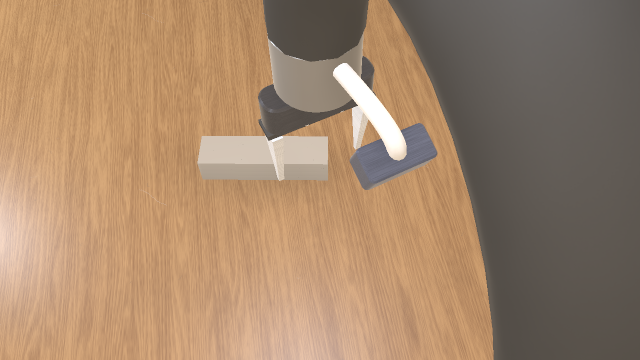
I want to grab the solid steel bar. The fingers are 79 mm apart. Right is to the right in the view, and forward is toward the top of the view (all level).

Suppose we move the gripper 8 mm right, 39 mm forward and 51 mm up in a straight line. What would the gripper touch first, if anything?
Nothing
